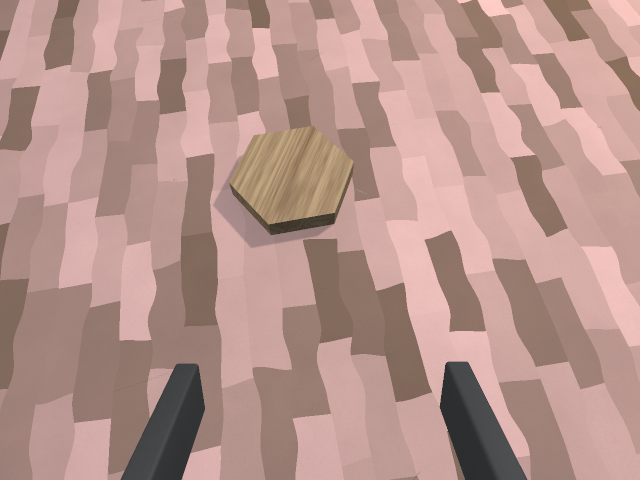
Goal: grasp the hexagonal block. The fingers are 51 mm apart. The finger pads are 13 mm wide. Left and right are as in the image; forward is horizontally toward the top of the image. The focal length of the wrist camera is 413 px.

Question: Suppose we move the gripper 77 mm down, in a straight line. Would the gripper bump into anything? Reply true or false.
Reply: false

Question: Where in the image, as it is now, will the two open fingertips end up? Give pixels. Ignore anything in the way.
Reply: [255, 414] and [389, 413]
